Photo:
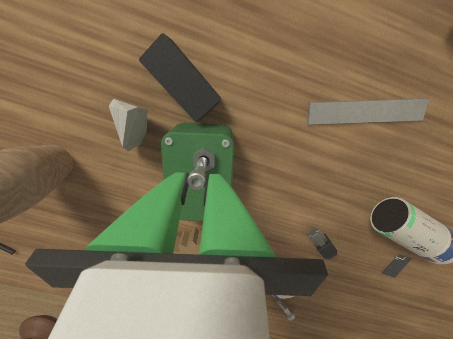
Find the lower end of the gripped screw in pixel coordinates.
[202, 161]
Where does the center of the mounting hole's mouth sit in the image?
[203, 161]
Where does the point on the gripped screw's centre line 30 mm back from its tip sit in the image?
[196, 181]
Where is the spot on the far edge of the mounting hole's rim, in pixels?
[202, 166]
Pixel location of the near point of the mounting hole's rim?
[205, 155]
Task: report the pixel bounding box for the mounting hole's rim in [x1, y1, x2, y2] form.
[198, 155, 209, 166]
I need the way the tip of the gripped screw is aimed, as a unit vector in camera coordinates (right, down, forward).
[0.00, -0.37, 0.93]
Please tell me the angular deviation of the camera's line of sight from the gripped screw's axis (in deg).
21°
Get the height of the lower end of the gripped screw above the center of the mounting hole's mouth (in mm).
0.1 mm
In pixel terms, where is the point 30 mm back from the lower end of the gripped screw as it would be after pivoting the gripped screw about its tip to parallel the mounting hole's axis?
[196, 181]
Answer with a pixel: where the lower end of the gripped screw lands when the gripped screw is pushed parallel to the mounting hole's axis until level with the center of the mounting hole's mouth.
[202, 161]
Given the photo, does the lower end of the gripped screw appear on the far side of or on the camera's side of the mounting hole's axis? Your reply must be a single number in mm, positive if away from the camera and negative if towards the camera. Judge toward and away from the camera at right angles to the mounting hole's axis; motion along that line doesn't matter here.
+0.3
